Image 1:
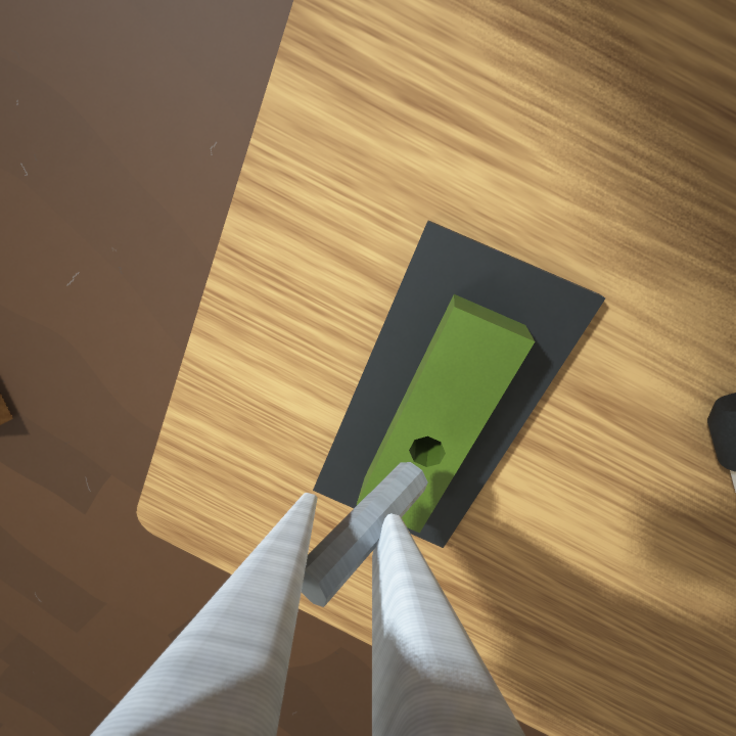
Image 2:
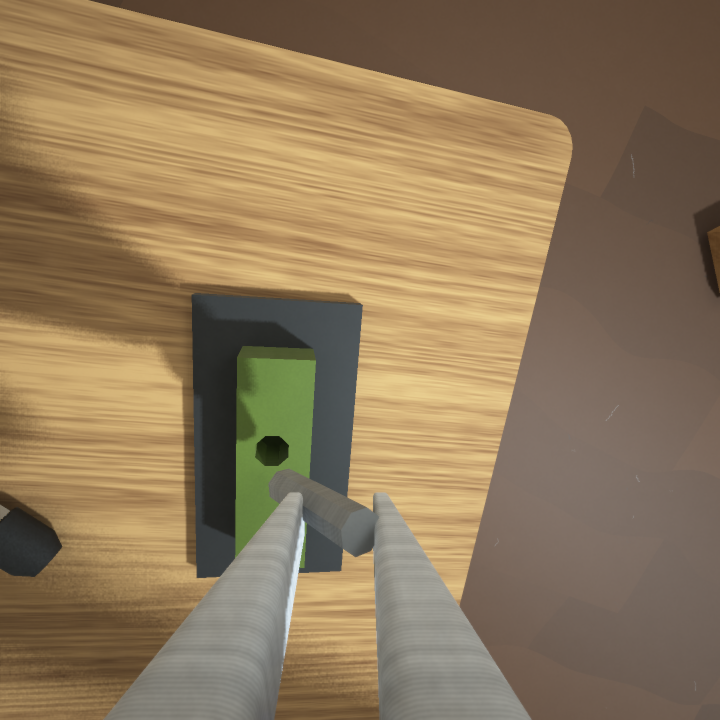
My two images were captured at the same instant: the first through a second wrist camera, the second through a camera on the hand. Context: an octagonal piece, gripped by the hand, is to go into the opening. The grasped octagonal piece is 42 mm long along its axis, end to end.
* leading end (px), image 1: (412, 476)
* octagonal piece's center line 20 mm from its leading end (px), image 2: (315, 504)
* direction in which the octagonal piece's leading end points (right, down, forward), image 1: [0.60, -0.40, 0.69]
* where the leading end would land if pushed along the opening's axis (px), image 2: (285, 456)
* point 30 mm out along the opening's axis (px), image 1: (421, 515)
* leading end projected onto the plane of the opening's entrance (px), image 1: (416, 442)
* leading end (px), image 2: (284, 485)
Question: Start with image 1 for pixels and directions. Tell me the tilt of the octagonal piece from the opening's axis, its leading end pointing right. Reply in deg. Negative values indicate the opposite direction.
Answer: 27
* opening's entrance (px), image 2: (272, 451)
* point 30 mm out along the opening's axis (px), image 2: (267, 502)
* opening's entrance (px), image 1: (427, 451)
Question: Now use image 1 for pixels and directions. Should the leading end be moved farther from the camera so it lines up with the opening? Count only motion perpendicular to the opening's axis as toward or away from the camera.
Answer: yes
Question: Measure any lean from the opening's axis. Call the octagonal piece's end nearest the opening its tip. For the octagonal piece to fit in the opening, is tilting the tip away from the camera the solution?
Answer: Yes
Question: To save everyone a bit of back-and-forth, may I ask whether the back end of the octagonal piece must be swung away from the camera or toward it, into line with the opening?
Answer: Toward
